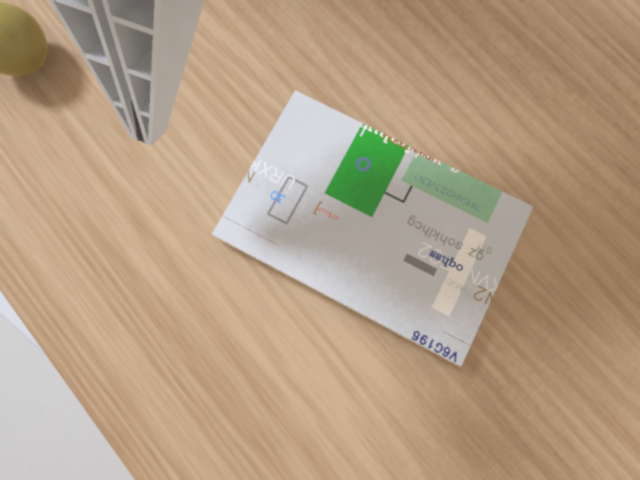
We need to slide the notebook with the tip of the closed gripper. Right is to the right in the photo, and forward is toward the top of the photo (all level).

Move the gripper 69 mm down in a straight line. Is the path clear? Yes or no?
No
